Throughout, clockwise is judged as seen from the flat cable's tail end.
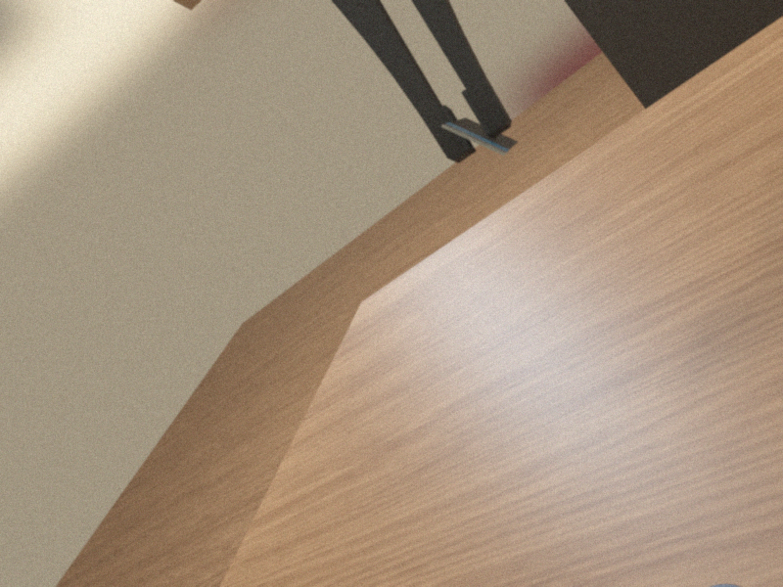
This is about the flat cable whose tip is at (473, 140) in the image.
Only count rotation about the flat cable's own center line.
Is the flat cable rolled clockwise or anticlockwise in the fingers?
Clockwise
